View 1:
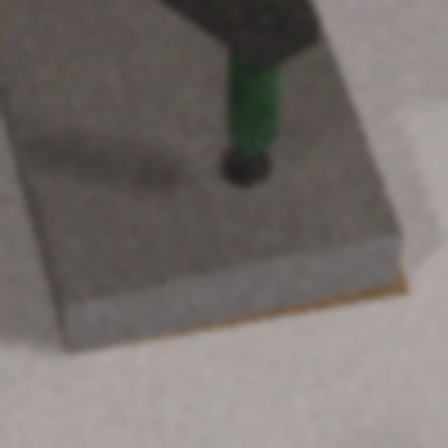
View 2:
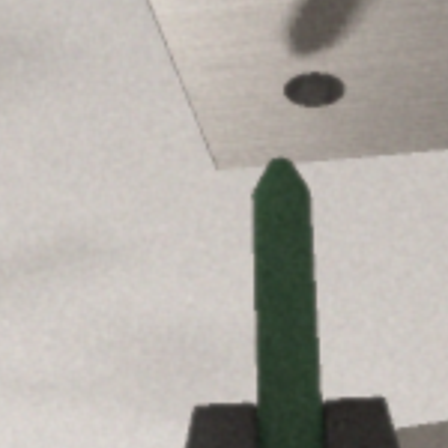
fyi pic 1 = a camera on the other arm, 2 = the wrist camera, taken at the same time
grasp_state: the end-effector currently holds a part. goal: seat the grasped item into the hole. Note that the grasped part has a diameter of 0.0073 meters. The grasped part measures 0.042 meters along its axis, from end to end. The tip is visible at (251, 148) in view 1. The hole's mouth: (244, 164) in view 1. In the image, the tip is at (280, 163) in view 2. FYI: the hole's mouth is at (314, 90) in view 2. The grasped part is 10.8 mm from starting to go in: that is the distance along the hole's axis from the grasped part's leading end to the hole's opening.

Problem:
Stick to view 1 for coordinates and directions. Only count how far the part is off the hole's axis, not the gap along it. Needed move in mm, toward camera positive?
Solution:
-4.5 mm
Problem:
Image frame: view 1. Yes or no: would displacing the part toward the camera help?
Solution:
No
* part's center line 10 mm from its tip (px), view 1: (253, 105)
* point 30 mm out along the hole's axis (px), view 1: (250, 40)
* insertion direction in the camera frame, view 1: [0.12, 0.55, 0.83]
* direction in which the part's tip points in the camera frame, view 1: [0.12, 0.57, 0.81]
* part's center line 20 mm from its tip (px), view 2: (286, 310)
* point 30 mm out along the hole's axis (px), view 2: (321, 303)
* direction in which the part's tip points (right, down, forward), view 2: [-0.05, -0.89, 0.45]
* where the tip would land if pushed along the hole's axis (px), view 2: (279, 91)
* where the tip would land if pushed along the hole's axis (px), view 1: (249, 190)
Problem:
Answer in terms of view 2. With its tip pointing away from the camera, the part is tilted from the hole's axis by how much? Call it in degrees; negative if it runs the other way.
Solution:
0
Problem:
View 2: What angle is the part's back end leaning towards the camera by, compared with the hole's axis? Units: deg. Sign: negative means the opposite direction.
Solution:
0
